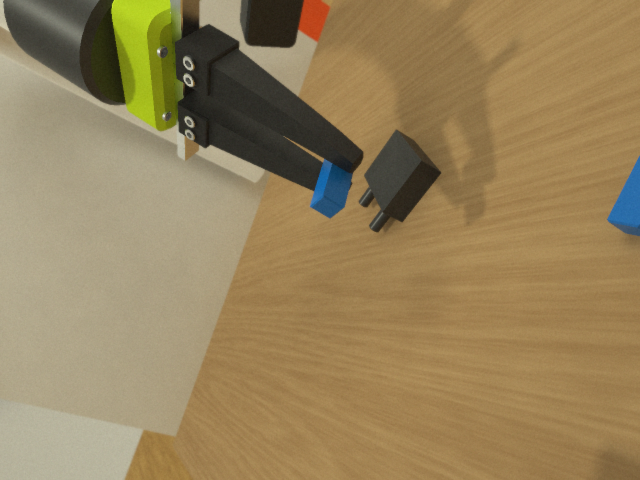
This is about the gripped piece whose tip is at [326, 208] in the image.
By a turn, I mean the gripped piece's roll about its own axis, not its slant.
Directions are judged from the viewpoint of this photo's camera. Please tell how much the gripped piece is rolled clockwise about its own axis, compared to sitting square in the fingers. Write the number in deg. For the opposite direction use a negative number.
20.1
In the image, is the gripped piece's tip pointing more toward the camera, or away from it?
toward
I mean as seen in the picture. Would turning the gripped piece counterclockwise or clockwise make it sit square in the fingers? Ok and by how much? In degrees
counterclockwise, 20.1°
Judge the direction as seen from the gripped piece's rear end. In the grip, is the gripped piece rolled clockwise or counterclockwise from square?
counterclockwise
